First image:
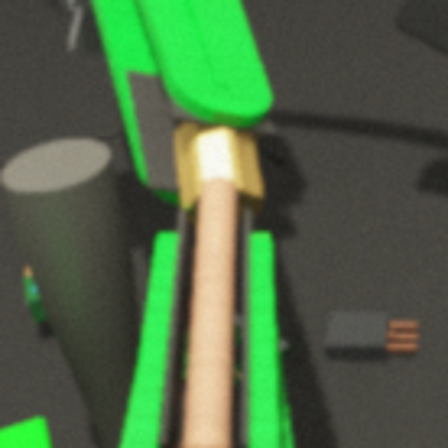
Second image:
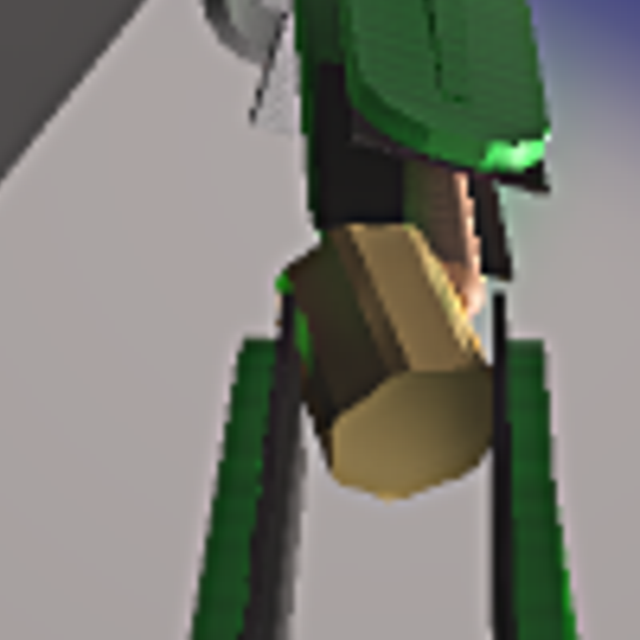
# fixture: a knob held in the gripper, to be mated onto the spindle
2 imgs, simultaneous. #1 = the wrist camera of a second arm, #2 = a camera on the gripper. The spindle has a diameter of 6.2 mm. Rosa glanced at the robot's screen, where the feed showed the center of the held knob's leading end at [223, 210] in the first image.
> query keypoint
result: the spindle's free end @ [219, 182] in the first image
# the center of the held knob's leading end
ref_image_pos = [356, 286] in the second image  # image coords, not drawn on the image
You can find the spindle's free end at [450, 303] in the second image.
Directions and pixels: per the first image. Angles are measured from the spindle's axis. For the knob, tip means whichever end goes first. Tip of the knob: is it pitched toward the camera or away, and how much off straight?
Away, 19°
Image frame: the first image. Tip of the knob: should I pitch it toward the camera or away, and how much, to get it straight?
Toward, 19°
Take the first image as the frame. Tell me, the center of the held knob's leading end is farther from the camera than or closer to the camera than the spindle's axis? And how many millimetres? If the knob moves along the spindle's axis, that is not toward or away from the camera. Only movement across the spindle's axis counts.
farther, 8.9 mm
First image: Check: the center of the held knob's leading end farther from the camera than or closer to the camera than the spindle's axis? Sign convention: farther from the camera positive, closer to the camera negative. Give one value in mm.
8.9
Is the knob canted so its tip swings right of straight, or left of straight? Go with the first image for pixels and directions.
Right
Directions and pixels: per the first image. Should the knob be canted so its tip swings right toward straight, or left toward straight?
Left
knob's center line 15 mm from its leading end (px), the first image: [214, 142]
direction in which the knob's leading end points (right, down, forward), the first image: [0.12, 0.84, -0.53]
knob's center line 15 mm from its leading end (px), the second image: [409, 412]
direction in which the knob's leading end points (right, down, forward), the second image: [-0.29, -0.60, 0.74]
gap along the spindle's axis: 2.7 mm
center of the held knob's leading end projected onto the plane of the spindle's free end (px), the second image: [355, 270]
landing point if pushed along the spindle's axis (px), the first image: [223, 220]
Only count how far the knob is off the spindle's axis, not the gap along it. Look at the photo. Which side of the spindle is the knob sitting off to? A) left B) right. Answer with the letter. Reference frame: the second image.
A
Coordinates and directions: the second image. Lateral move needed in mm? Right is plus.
8.0 mm
